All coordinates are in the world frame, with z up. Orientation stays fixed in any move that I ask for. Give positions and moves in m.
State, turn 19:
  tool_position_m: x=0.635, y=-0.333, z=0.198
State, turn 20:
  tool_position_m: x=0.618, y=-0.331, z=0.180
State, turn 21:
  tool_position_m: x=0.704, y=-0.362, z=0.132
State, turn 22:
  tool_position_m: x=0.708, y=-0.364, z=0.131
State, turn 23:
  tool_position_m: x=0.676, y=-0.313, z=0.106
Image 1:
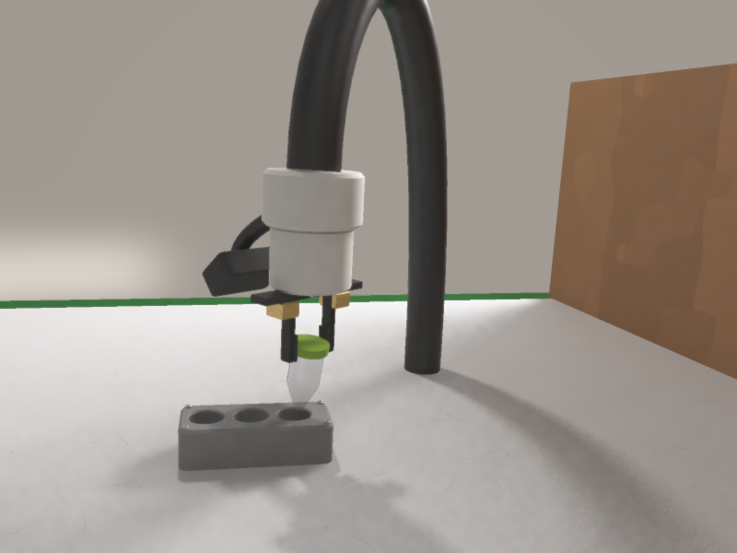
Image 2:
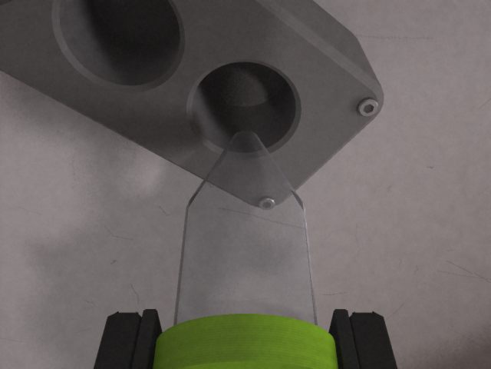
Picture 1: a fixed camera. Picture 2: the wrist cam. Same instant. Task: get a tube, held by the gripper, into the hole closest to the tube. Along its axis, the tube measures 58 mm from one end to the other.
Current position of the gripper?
x=0.676, y=-0.313, z=0.106
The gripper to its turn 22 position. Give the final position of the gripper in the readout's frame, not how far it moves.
x=0.708, y=-0.364, z=0.131
